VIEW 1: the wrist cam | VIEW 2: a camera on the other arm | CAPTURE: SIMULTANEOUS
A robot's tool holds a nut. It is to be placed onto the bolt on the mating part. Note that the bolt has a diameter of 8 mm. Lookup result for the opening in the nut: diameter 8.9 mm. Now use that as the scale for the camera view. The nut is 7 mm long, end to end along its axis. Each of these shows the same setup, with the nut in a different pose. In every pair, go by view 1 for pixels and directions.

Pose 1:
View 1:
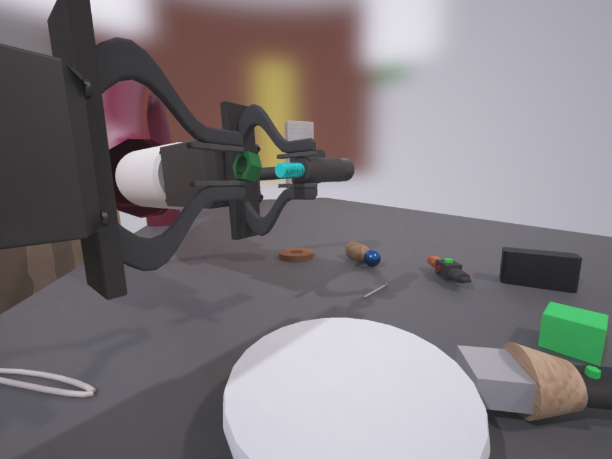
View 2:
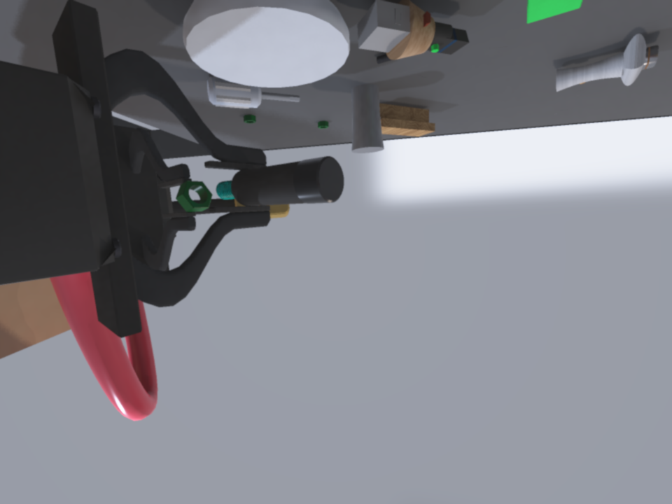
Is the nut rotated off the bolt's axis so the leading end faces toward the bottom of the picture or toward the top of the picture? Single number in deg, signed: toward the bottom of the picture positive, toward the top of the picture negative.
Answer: 13
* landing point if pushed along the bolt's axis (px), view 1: (275, 168)
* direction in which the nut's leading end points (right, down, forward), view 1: [0.66, 0.07, 0.75]

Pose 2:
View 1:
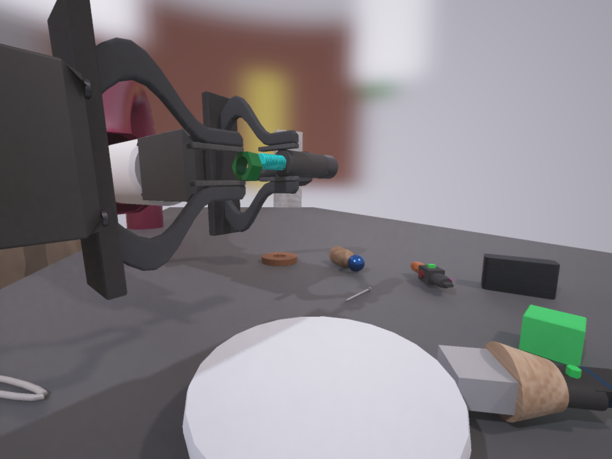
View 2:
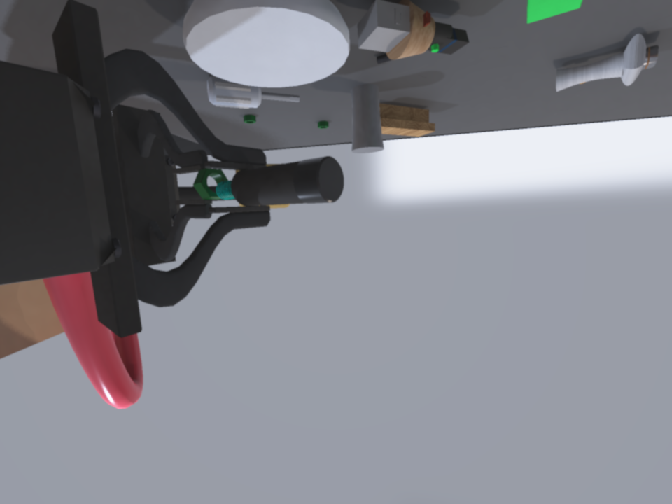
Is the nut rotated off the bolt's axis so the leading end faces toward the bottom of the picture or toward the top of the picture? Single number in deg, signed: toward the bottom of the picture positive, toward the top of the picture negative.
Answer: 5
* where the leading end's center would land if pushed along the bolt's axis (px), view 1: (260, 168)
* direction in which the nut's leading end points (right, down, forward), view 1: [0.61, -0.04, 0.79]

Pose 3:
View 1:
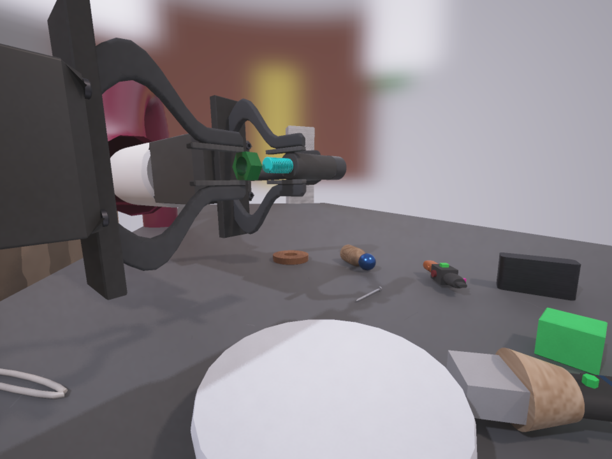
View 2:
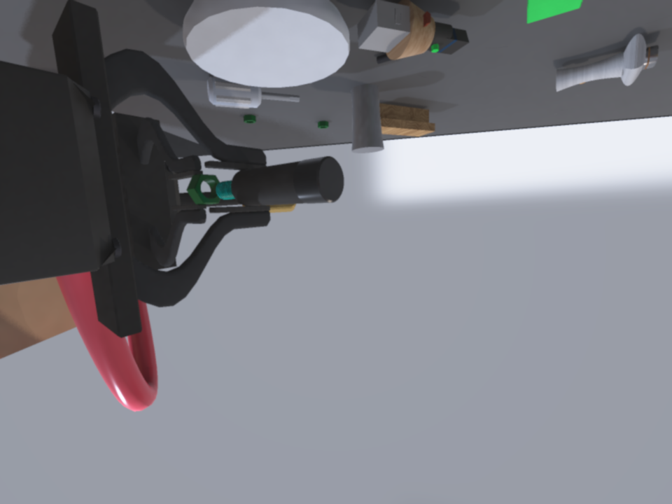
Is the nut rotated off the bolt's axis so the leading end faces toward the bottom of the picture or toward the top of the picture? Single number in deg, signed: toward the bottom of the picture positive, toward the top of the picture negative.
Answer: 1
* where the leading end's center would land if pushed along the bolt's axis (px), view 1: (264, 167)
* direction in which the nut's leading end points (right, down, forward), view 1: [0.66, -0.11, 0.74]

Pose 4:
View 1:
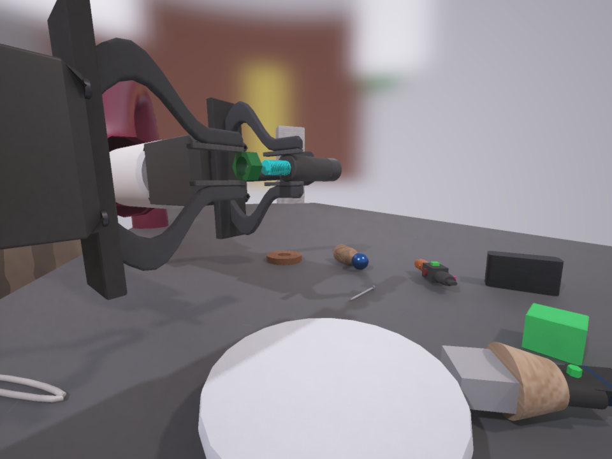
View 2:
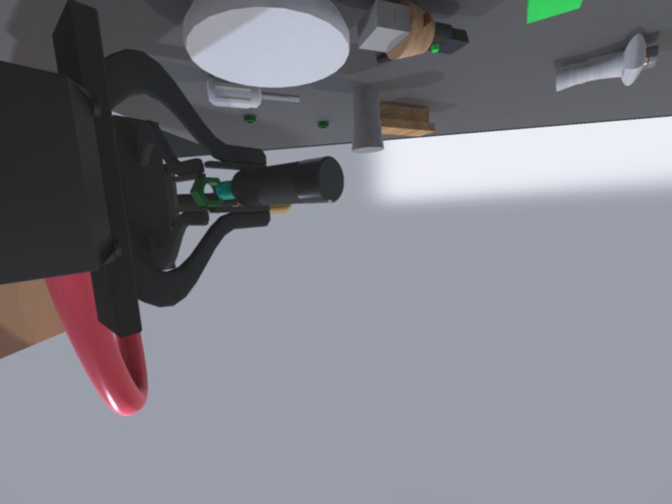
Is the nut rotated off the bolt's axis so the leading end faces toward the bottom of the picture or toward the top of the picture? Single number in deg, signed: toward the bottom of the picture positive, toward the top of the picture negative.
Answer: 0
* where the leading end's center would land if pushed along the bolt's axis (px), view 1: (265, 167)
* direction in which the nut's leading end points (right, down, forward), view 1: [0.64, -0.14, 0.75]
